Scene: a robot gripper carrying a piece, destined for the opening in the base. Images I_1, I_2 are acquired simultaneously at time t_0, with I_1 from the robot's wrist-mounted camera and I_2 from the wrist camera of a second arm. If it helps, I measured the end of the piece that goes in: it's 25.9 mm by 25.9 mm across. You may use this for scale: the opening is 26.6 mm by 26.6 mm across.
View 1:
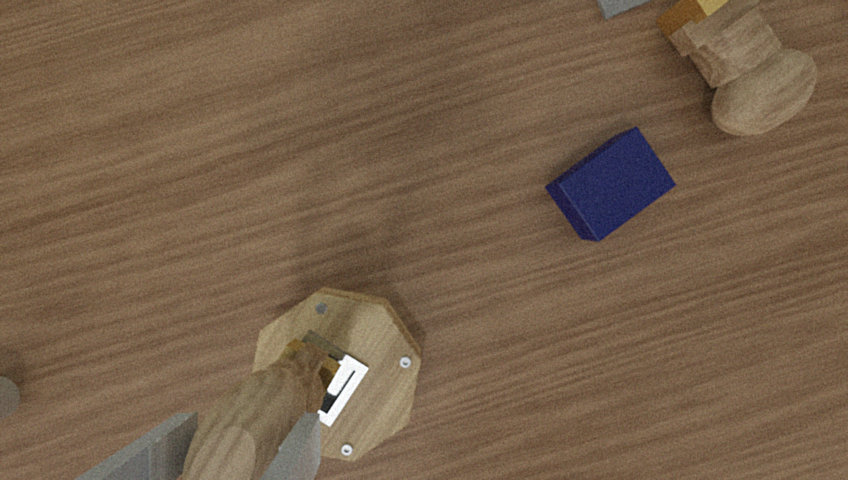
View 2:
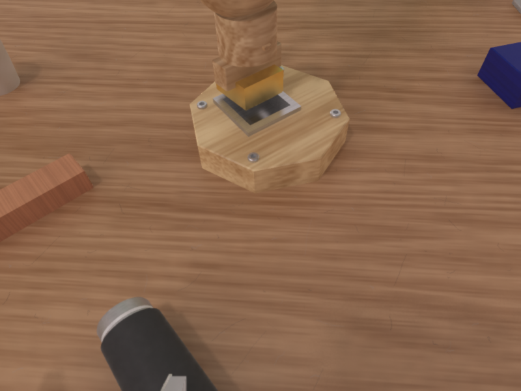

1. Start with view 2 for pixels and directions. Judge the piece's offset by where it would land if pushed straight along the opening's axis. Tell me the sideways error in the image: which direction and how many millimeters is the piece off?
Left, 3.3 mm
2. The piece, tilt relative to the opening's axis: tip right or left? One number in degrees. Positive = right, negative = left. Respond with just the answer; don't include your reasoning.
0
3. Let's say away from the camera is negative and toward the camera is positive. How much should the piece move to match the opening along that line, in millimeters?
+5.7 mm
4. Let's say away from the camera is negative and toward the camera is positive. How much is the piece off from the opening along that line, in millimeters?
-5.7 mm
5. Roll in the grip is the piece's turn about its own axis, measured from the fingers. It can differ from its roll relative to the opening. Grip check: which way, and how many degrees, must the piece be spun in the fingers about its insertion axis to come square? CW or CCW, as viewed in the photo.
CCW 30°
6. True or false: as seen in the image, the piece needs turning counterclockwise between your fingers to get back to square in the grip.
True
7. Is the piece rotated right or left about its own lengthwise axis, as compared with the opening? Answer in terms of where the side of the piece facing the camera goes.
Right
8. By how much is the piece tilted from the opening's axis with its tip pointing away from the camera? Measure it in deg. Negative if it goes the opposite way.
-4
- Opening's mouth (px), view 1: [318, 378]
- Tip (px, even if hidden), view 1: [306, 373]
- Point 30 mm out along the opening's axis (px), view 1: [300, 409]
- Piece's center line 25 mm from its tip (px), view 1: [287, 394]
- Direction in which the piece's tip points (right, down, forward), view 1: [0.00, 0.00, 1.00]
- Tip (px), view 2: [249, 91]
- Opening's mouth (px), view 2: [256, 102]
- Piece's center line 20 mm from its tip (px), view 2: [248, 58]
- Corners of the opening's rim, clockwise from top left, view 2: [222, 99], [261, 81], [290, 105], [250, 125]
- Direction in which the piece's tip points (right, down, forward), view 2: [0.02, 0.67, 0.75]
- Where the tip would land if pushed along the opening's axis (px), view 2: [250, 95]
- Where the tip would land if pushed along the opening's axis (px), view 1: [308, 371]
